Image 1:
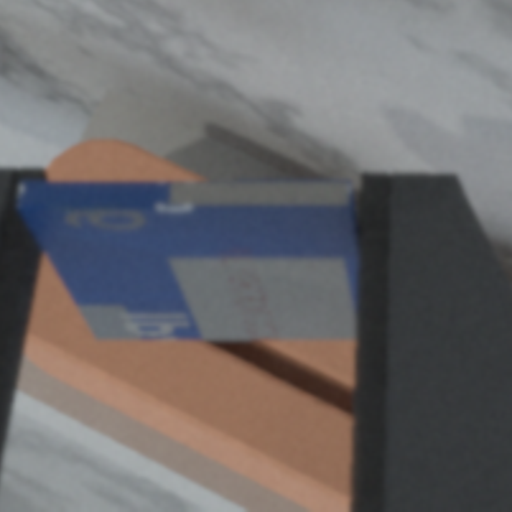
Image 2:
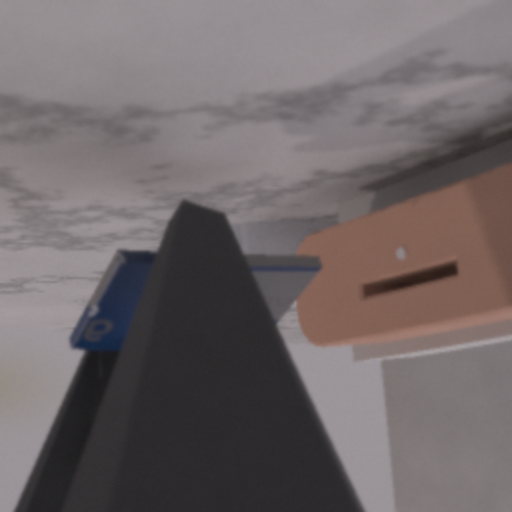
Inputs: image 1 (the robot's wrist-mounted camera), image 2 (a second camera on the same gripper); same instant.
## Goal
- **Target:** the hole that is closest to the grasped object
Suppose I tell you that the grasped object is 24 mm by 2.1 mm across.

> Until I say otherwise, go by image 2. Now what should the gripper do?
Tilt the grasped object's tail end 4 deg to the near side, pivoting on its leading end. Turn it 25 deg clockwise, as seen from its tail end. Move the grasped object 3.5 mm toward the top of the picture and 2.8 mm to the near side. Then push it straight in.
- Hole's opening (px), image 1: [295, 371]
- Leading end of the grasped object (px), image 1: [235, 328]
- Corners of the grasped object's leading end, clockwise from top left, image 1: [99, 316], [374, 316], [373, 341], [96, 340]
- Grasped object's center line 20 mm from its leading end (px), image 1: [205, 249]
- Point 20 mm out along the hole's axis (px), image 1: [285, 318]
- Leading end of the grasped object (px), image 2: [287, 304]
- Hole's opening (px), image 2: [405, 280]
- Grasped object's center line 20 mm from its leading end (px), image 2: [169, 304]
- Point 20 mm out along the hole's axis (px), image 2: [308, 282]
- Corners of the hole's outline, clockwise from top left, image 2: [360, 284], [454, 259], [456, 274], [361, 297]
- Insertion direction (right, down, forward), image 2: [0.85, 0.12, 0.51]
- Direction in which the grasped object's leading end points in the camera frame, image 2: [0.88, 0.12, 0.45]
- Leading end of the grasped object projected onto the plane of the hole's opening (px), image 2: [395, 300]
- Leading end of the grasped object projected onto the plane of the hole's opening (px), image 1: [251, 386]
